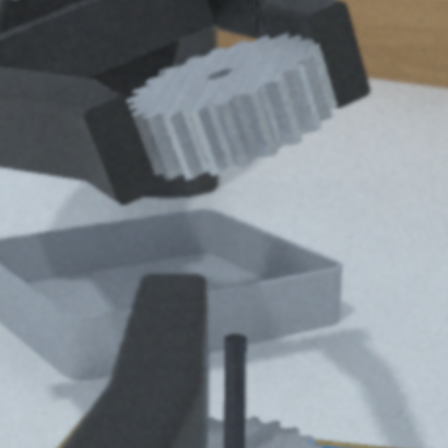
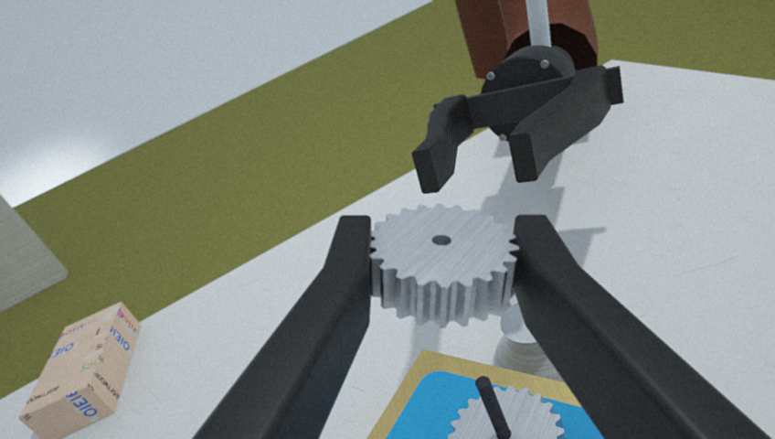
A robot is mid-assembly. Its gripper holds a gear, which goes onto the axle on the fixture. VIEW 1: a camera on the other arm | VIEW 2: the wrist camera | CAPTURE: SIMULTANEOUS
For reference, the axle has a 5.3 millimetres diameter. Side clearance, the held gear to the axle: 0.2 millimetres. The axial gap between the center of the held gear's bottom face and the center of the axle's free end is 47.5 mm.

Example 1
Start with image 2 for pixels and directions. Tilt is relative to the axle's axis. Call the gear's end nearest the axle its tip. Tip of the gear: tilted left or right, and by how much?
Left by 20°
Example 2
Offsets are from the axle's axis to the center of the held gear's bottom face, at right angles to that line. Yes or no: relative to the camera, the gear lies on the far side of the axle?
Yes
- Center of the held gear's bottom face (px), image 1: (239, 132)
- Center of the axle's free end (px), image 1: (235, 337)
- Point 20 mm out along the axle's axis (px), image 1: (236, 254)
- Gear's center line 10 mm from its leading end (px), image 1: (225, 89)
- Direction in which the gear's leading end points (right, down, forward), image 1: [0.31, 0.85, 0.42]
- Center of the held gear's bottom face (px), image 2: (439, 278)
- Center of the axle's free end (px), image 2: (482, 382)
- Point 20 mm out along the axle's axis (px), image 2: (466, 342)
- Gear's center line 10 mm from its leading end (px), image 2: (441, 250)
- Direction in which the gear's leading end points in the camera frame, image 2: [0.01, 0.86, 0.51]
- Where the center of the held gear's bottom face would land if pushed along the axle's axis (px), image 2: (481, 380)
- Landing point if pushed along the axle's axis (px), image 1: (237, 338)
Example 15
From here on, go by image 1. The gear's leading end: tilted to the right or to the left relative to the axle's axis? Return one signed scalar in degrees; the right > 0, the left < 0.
+18
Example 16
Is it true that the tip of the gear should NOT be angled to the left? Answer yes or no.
no
